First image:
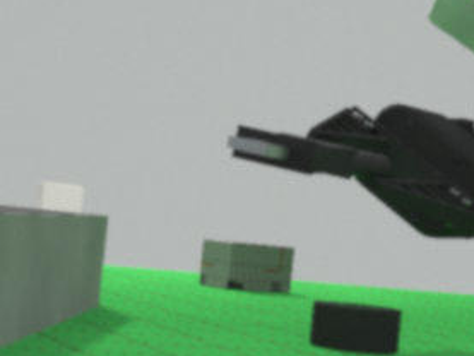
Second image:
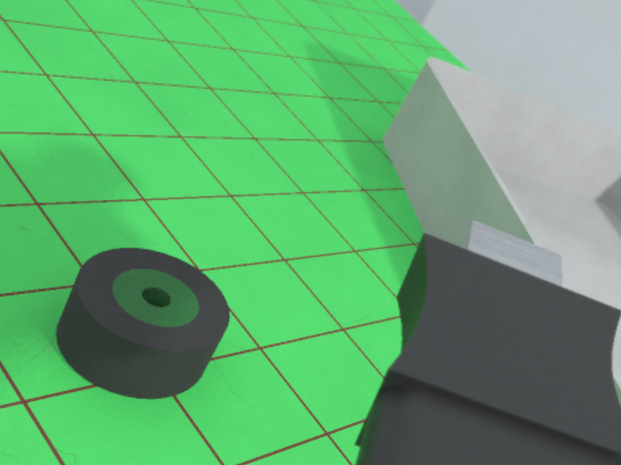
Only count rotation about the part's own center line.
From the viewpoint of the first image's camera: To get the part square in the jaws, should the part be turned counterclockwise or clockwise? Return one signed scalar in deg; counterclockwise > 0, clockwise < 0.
-24
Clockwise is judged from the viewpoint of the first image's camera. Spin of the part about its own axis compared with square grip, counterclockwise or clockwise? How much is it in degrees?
Counterclockwise, 24°
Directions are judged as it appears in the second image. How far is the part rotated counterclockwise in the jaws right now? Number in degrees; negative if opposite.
-24
